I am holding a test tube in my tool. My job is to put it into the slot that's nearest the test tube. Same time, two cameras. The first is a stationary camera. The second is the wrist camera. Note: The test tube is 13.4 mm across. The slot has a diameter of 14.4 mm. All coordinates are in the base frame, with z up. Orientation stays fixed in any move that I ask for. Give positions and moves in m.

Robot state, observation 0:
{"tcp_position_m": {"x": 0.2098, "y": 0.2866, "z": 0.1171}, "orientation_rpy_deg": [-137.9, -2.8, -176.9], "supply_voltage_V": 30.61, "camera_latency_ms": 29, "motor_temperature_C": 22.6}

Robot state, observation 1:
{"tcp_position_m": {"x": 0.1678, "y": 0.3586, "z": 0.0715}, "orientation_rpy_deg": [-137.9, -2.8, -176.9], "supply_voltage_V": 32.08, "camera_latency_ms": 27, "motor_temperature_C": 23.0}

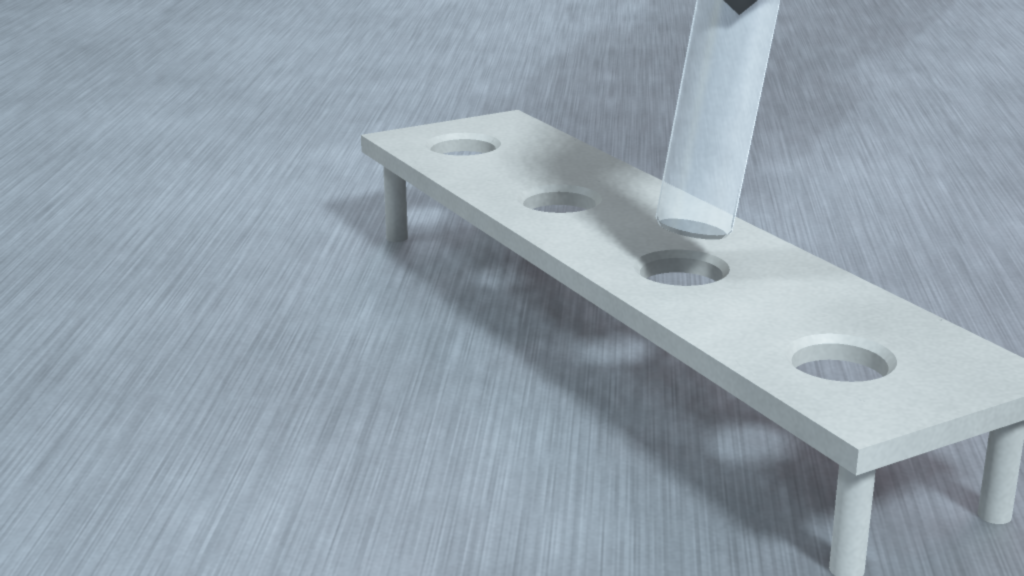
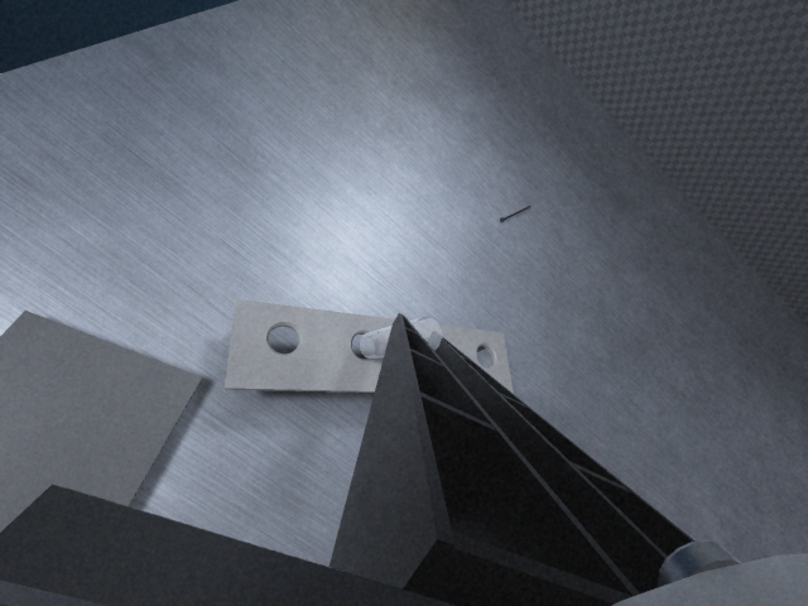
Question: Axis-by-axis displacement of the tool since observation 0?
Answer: {"x": -0.0420, "y": 0.0720, "z": -0.0456}
